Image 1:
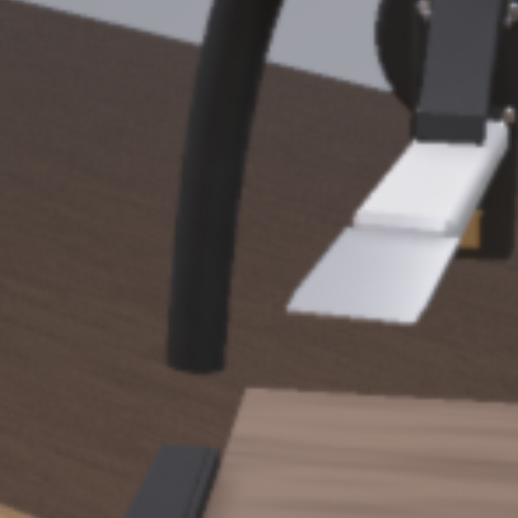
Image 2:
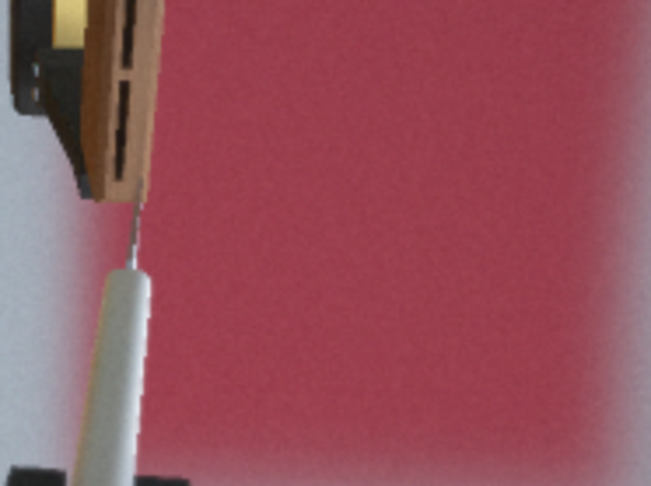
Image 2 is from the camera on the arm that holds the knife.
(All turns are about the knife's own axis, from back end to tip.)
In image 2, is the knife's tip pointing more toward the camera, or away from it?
away

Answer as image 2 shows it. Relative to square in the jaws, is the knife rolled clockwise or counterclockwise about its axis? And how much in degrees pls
0°

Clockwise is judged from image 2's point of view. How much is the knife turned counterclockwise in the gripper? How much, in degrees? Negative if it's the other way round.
0
